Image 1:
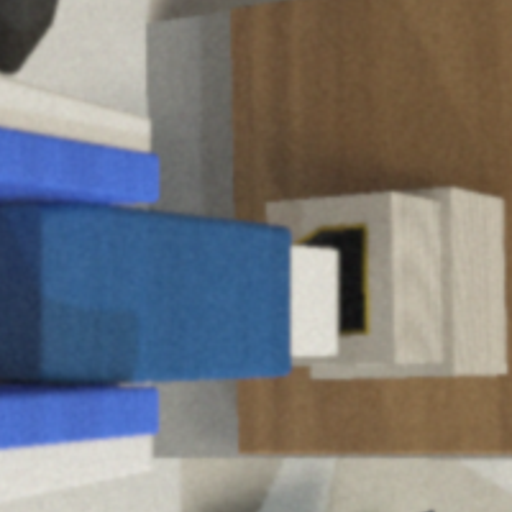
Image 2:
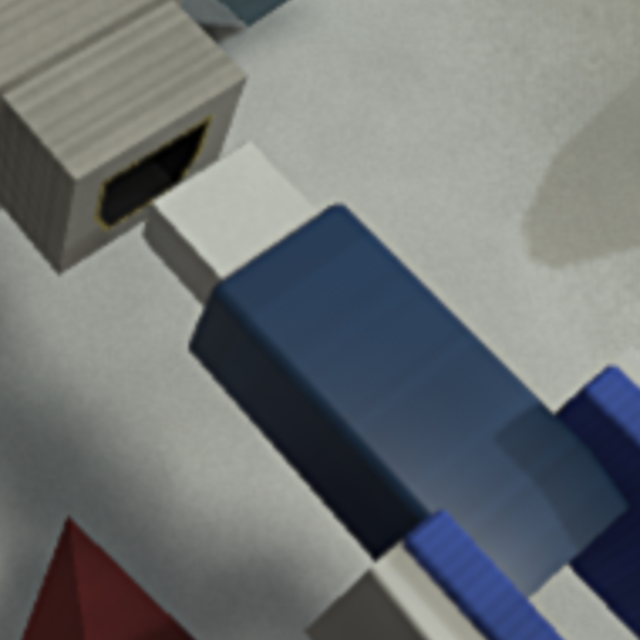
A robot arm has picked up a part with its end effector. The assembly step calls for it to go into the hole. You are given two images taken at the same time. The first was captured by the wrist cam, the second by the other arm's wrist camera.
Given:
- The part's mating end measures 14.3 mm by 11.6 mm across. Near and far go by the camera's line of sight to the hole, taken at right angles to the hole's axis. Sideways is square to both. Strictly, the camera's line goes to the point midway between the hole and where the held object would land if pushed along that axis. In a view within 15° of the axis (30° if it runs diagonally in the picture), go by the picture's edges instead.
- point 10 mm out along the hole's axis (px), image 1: [285, 277]
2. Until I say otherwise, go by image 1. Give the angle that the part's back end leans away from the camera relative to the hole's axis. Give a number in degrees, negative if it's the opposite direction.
0
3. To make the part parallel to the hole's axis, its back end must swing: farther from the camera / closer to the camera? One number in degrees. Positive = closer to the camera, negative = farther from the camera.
0
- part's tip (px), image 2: [190, 198]
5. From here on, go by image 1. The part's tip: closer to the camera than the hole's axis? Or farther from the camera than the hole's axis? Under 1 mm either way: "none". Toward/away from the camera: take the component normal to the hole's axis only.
farther
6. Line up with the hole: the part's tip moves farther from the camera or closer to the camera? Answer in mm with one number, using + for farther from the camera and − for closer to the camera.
-2
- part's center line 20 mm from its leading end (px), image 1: [204, 299]
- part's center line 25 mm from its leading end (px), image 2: [346, 365]
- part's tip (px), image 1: [302, 303]
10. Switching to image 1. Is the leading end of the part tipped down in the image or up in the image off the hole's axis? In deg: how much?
1° up
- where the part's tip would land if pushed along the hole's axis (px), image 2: [168, 175]
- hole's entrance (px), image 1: [329, 281]
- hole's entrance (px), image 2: [150, 179]
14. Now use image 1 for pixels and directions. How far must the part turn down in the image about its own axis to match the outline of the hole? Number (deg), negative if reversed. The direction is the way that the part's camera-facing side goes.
-2
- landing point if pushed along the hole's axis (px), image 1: [318, 304]
